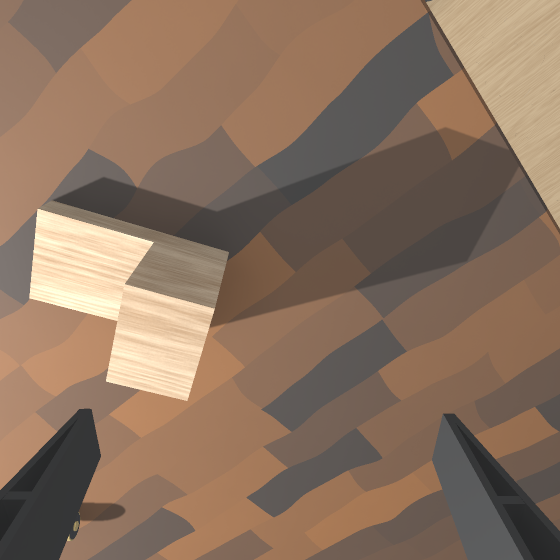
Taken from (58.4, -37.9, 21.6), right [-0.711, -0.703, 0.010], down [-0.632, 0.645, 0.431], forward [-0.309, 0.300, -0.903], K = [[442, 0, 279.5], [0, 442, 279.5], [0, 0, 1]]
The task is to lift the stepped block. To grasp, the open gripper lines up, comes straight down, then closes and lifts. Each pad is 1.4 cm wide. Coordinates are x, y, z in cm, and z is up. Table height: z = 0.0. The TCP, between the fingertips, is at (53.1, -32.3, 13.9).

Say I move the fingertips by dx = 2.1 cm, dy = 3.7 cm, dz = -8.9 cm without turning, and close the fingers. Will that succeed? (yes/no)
yes
